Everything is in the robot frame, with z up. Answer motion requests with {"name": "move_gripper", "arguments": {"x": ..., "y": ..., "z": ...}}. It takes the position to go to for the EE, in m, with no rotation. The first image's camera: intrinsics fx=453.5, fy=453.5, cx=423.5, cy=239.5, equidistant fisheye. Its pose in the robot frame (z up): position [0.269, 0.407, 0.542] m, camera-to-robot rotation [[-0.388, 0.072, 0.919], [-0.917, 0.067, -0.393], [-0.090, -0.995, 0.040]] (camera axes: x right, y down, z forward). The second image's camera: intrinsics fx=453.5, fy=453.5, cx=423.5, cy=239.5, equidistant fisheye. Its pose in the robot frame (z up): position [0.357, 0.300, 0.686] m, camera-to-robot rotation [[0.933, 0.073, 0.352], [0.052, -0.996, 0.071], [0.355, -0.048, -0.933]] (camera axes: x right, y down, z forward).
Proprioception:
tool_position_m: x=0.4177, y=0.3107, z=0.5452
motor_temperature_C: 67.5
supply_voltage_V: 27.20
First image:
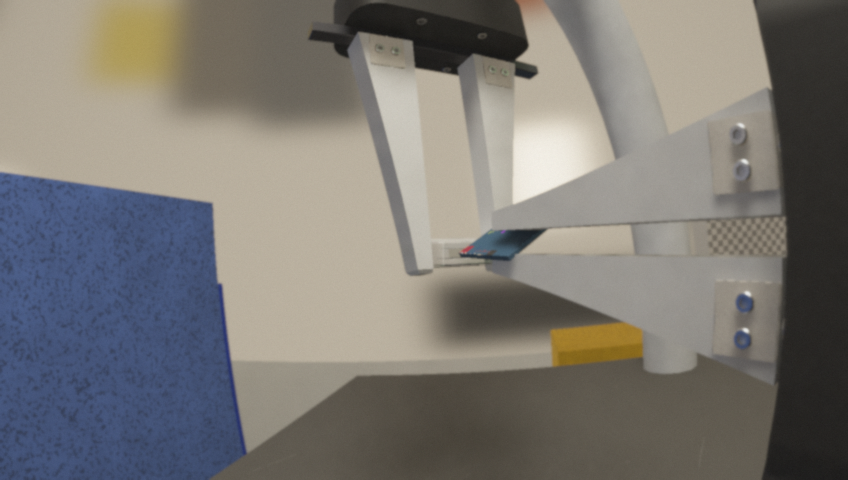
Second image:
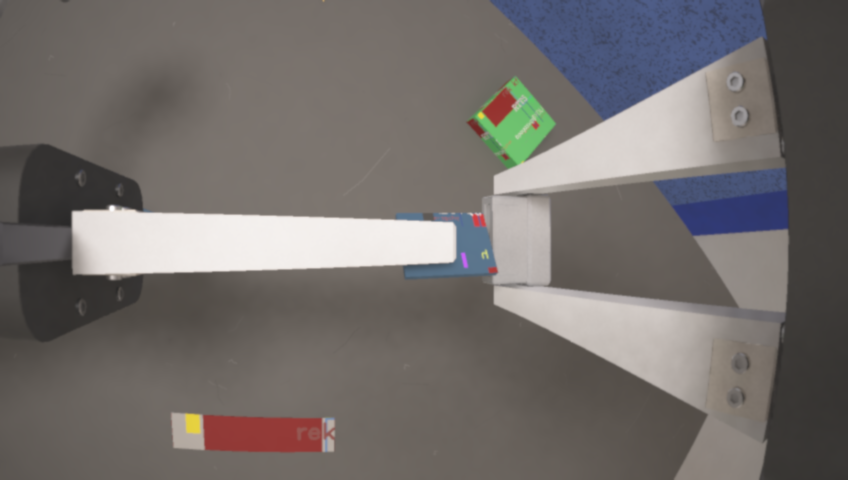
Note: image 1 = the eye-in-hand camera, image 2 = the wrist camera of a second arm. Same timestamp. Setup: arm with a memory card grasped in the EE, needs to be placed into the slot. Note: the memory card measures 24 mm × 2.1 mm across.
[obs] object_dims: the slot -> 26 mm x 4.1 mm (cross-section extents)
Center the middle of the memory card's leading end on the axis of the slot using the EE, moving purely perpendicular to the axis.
{"name": "move_gripper", "arguments": {"x": 0.4179, "y": 0.3121, "z": 0.5398}}
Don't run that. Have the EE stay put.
{"name": "move_gripper", "arguments": {"x": 0.4177, "y": 0.3107, "z": 0.5452}}
